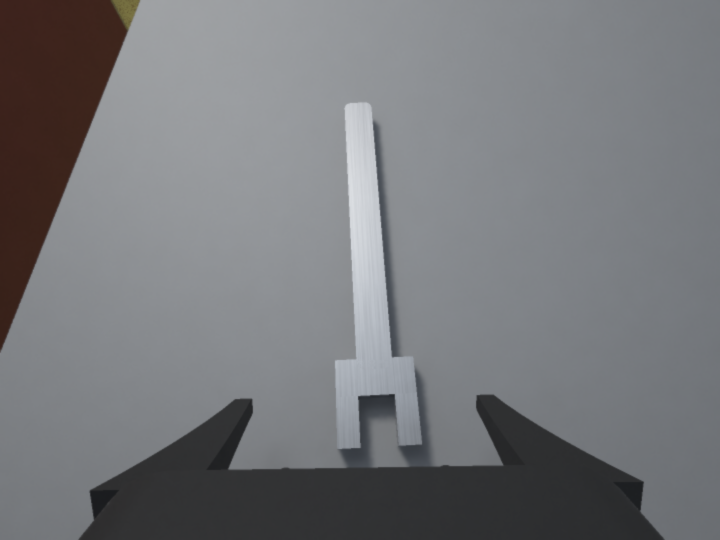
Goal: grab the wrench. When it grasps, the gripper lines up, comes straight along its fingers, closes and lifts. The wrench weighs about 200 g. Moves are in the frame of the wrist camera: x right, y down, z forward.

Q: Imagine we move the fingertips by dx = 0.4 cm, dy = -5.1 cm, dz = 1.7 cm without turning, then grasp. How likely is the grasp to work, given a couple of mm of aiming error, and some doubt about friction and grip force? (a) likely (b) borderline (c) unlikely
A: c

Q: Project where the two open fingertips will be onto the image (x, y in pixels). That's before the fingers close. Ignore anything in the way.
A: [273, 263] and [473, 259]

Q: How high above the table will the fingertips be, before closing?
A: 3.2 cm
